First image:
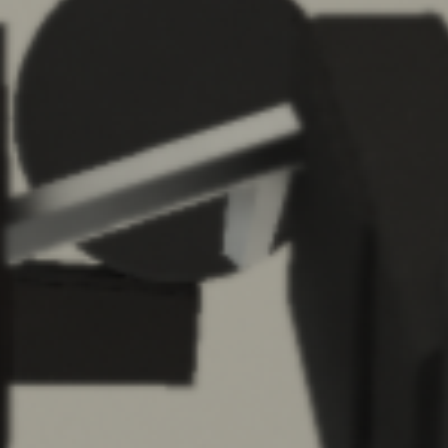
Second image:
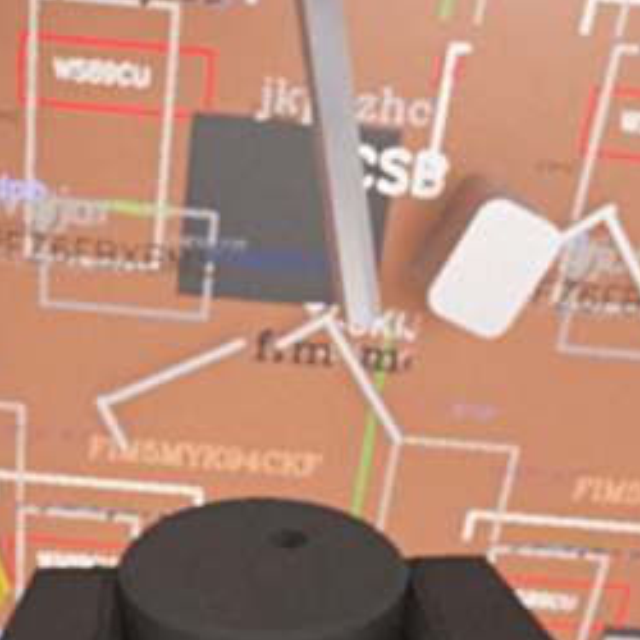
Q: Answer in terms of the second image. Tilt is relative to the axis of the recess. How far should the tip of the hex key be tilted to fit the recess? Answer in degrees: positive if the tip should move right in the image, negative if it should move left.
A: -10°
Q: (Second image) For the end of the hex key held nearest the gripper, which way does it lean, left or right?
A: left
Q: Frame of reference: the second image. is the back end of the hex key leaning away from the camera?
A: no
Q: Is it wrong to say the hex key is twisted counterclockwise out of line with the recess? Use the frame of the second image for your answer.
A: No
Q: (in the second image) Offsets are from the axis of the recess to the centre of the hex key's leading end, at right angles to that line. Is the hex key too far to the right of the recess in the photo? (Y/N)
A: Y
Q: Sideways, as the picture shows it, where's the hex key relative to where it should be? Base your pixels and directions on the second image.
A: Too far right
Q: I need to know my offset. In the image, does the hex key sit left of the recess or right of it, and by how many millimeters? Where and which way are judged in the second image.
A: Right of it, 7 mm
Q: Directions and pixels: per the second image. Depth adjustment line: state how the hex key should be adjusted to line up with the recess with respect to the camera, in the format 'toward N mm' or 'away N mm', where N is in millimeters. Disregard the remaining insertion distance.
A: toward 2 mm
